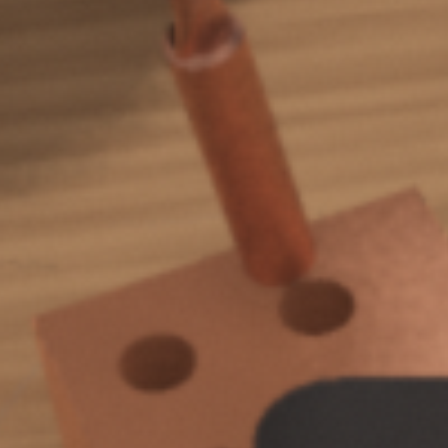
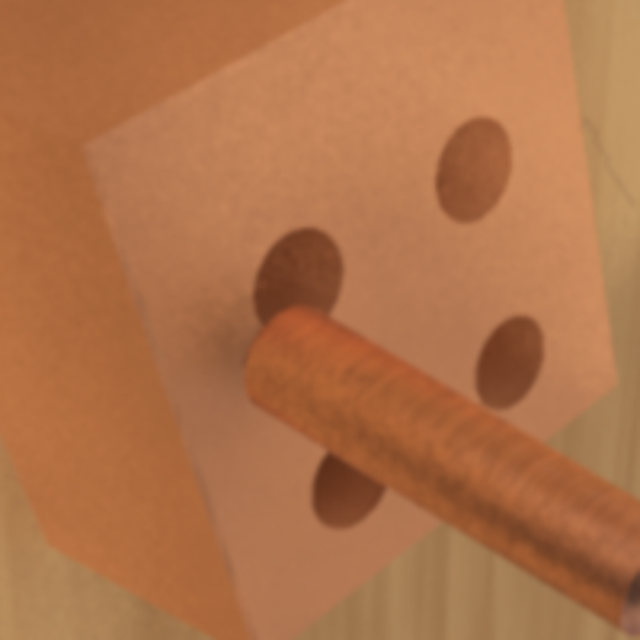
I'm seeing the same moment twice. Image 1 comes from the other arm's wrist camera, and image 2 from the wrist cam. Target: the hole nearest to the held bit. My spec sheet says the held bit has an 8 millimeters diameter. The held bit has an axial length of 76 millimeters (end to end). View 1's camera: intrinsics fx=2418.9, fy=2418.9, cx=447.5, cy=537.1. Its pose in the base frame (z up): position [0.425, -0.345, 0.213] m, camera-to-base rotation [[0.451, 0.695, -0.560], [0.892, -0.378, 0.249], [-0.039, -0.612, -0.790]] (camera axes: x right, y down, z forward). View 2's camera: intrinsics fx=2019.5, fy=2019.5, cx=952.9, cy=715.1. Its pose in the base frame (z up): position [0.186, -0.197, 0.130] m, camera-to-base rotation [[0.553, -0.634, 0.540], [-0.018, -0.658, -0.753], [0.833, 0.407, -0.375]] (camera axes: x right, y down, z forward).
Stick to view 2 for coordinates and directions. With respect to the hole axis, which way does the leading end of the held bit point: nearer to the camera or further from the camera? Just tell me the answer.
Nearer

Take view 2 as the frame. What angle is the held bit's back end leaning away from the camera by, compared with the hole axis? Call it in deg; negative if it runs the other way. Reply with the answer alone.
+6.8

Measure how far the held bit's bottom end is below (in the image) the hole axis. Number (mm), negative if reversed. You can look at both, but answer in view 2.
+5.0

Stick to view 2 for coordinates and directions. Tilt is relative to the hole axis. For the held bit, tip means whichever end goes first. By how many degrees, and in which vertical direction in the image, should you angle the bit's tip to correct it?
4.9° down

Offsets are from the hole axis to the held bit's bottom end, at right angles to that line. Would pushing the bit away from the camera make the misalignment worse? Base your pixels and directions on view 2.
No
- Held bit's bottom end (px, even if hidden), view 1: (281, 262)
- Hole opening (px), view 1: (316, 307)
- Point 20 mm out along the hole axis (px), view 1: (299, 169)
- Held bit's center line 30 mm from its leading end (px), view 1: (212, 63)
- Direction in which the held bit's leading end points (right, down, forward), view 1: [0.17, 0.55, 0.82]
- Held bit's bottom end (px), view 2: (279, 353)
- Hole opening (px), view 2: (299, 284)
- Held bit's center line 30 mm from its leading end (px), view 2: (619, 558)
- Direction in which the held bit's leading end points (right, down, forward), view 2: [-0.83, -0.50, 0.26]
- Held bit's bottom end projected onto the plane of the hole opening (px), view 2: (250, 339)
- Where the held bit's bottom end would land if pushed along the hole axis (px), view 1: (284, 280)

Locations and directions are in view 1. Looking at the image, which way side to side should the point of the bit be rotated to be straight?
Left
